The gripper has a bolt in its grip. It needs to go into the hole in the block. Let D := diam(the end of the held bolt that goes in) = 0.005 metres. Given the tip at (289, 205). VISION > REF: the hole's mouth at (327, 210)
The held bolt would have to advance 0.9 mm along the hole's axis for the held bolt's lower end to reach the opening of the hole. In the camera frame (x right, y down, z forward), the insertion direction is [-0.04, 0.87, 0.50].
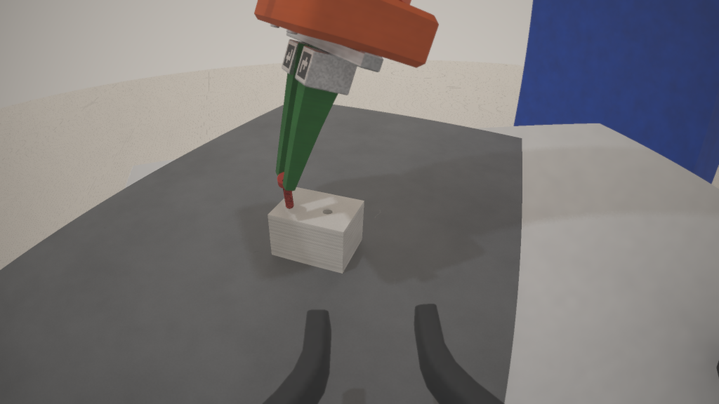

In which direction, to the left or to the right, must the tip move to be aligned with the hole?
Right

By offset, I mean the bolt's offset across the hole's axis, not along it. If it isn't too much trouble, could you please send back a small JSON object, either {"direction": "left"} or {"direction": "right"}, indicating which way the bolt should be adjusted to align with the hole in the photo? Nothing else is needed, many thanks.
{"direction": "right"}

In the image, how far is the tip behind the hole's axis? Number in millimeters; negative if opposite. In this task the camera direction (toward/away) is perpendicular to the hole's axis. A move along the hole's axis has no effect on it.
5.4

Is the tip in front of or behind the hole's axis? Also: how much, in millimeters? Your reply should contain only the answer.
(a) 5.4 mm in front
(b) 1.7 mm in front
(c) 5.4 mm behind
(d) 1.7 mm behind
c

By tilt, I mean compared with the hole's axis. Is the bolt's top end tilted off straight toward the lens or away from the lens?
Toward the lens, 20 degrees.

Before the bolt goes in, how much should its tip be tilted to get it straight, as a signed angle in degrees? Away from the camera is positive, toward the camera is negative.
-20°

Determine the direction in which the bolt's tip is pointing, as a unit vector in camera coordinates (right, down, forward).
[-0.04, 0.64, 0.77]
